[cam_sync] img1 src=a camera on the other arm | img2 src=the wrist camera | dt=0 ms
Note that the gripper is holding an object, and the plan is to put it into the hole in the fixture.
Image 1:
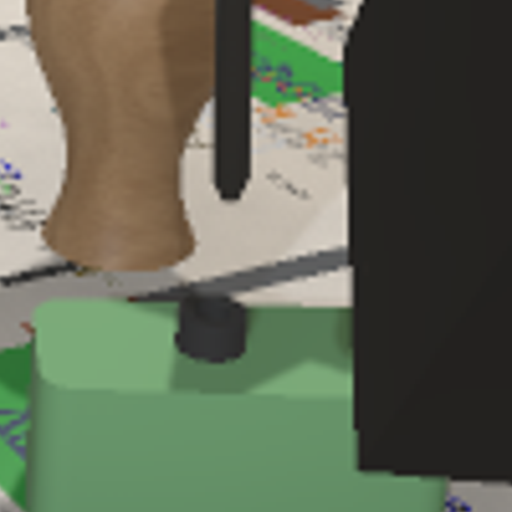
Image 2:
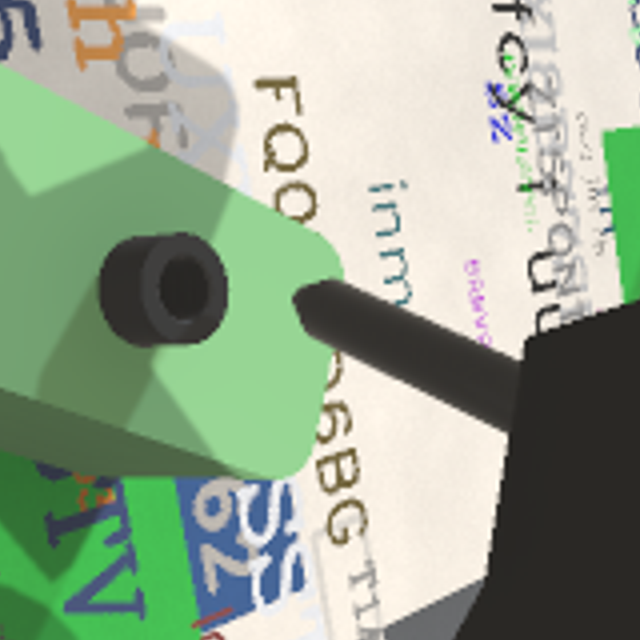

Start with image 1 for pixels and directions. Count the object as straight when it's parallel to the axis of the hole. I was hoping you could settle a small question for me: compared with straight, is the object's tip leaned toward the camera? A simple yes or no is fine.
Yes
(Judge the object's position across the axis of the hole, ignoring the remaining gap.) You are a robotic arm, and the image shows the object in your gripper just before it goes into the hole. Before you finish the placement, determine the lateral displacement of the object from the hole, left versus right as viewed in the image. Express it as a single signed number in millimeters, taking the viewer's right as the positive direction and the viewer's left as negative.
+1.1 mm
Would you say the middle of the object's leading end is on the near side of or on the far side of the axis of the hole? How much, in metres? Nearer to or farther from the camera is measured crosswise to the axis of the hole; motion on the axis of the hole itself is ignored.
far side, 0.0028 m
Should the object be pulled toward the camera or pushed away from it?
pulled
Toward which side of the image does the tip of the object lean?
Right
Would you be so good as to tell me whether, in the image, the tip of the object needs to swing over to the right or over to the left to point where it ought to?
It needs to swing 4° over to the left.
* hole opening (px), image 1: [213, 310]
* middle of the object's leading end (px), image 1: [230, 201]
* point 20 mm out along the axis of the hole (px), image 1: [223, 202]
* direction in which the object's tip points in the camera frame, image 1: [-0.02, 1.00, 0.02]
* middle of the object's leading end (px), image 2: [302, 298]
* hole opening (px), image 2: [186, 288]
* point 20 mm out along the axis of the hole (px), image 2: [326, 278]
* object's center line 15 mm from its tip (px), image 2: [403, 345]
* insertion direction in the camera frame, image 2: [-0.85, 0.02, 0.53]
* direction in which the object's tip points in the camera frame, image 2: [-0.75, -0.32, 0.58]
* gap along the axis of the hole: 0.0190 m
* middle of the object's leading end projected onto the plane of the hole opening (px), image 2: [170, 307]
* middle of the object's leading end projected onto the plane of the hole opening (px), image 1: [220, 303]
